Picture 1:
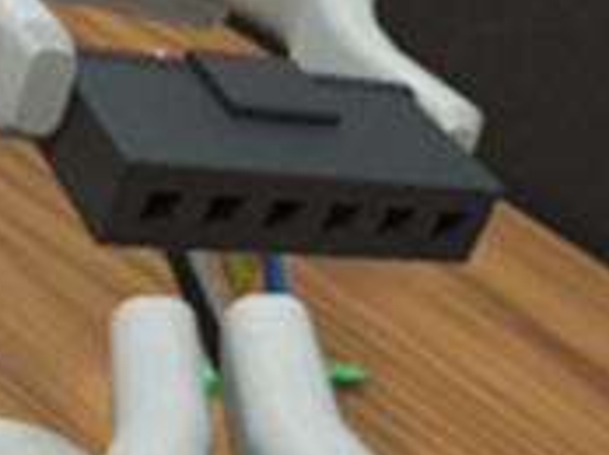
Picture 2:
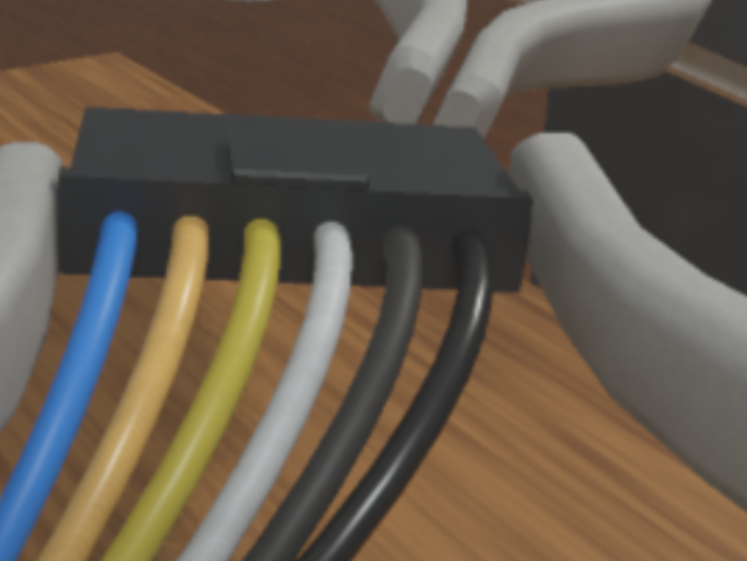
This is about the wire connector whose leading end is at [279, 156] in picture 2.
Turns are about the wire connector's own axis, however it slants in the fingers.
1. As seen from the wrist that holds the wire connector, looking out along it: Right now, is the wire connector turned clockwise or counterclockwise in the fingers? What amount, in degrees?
clockwise, 4°
